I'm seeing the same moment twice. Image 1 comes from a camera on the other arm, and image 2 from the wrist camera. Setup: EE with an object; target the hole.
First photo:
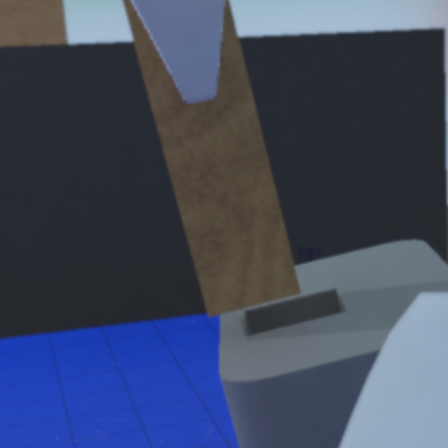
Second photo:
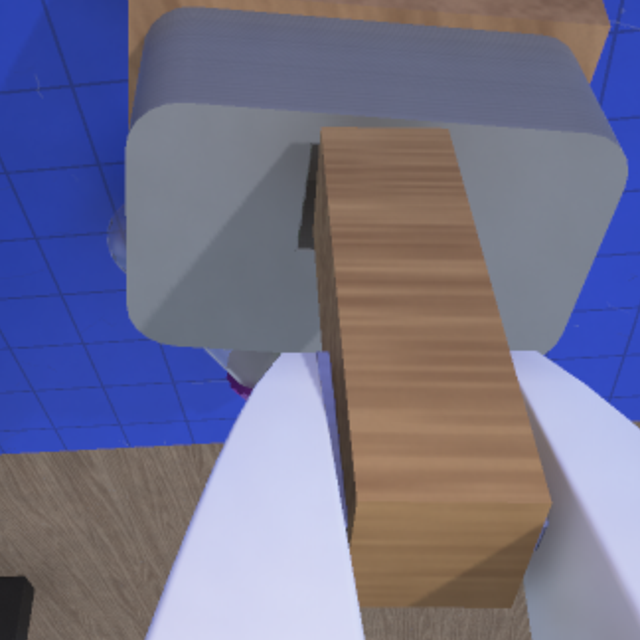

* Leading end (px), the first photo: (250, 295)
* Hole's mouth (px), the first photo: (293, 310)
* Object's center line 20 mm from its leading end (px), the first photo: (227, 205)
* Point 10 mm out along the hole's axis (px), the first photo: (282, 267)
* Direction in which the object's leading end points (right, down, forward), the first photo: [0.22, 0.93, 0.28]
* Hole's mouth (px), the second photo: (366, 203)
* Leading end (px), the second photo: (377, 182)
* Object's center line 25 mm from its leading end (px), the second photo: (393, 280)
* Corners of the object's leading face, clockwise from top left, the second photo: (320, 126), (448, 128), (429, 232), (313, 231)
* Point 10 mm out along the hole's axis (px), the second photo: (371, 239)
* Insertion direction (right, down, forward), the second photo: [0.00, -0.71, 0.71]
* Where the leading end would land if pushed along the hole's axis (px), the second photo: (374, 162)
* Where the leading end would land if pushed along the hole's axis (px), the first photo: (257, 319)

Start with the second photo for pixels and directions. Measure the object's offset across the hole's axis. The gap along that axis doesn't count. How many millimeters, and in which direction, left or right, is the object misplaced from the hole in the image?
2.4 mm, right

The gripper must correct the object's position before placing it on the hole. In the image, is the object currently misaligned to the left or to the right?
To the right

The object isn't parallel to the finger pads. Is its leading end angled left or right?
Right

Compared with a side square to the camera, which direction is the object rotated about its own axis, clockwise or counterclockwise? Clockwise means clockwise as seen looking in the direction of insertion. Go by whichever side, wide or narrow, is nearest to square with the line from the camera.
Clockwise

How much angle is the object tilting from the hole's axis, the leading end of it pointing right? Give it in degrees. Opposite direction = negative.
0

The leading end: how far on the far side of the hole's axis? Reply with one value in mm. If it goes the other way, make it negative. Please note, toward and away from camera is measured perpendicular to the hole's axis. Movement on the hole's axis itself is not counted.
-7.8

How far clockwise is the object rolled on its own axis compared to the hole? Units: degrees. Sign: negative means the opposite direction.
-4
